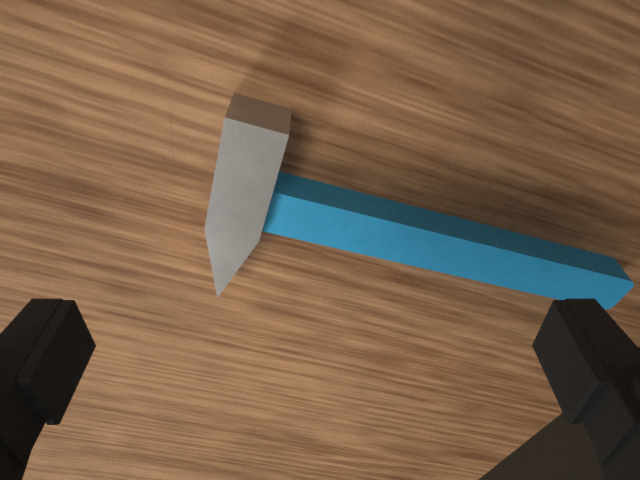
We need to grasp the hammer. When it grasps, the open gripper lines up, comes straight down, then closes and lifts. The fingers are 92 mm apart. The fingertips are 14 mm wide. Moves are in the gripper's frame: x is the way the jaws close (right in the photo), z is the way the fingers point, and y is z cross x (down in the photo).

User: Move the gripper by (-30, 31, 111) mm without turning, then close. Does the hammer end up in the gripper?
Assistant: Yes.
